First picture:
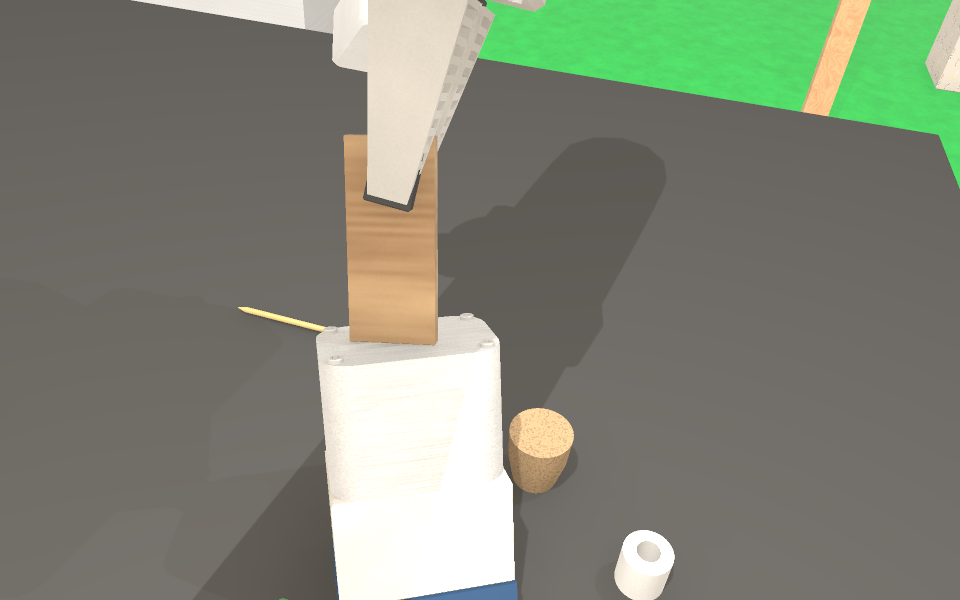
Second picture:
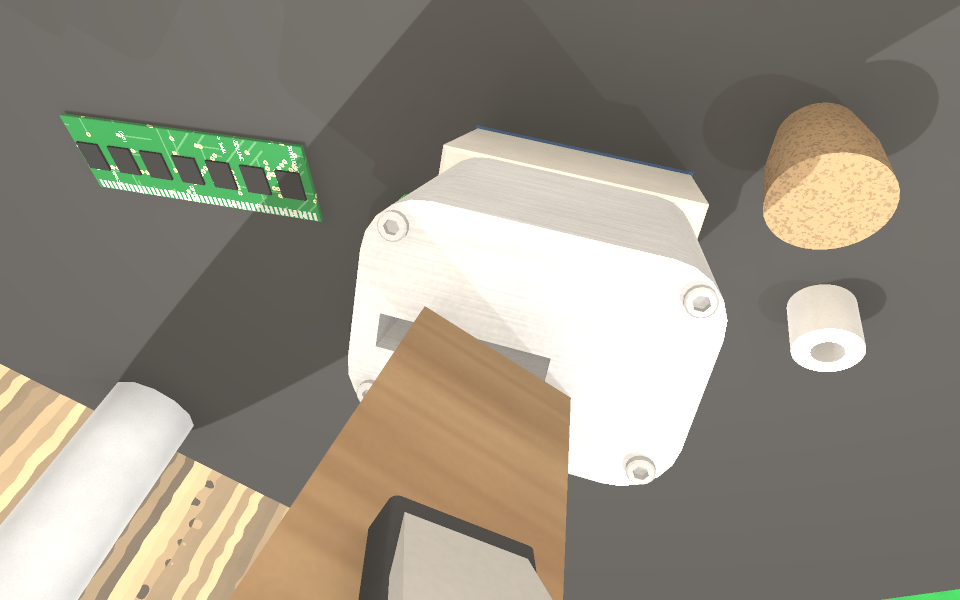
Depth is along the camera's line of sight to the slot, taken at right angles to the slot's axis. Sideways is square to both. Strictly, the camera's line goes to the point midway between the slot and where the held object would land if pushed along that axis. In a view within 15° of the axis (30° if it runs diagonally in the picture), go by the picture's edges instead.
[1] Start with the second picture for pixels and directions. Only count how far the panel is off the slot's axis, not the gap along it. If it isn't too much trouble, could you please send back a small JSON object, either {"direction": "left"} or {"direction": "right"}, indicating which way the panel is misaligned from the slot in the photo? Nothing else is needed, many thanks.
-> {"direction": "right"}
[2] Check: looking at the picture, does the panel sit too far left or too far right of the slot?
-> Too far right
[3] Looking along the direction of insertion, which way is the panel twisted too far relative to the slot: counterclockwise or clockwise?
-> clockwise
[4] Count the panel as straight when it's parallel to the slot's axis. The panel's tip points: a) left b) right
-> a
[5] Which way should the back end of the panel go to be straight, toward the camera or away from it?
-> Away from the camera, by 2°.
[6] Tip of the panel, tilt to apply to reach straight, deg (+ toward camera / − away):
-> 2°
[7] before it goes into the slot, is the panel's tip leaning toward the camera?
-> no
